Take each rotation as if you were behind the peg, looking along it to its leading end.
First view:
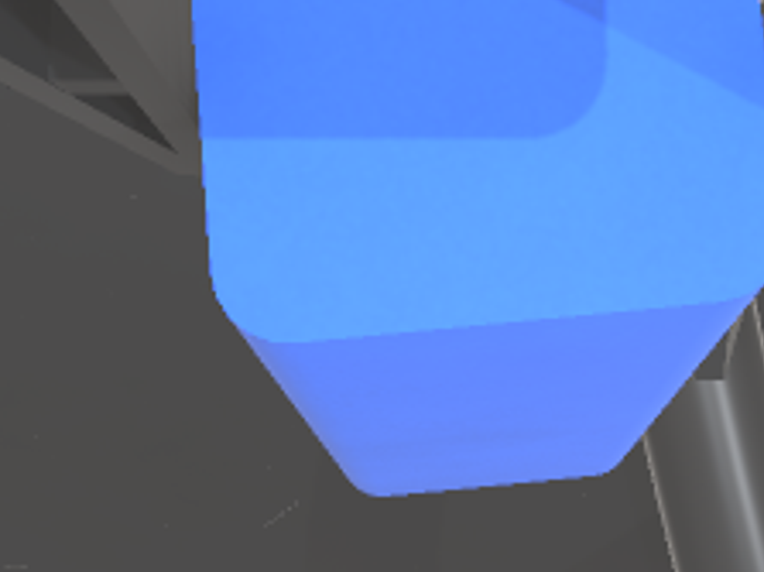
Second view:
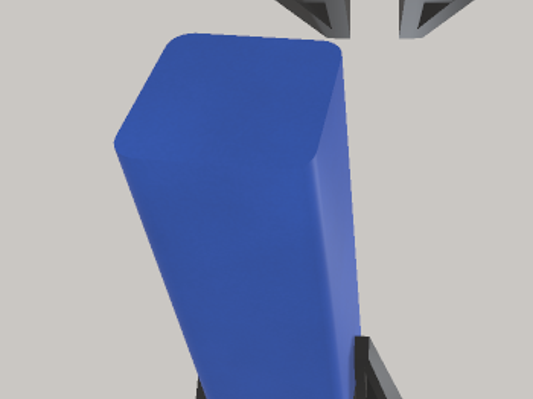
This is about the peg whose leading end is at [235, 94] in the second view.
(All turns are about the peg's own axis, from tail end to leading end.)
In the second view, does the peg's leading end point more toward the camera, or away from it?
toward
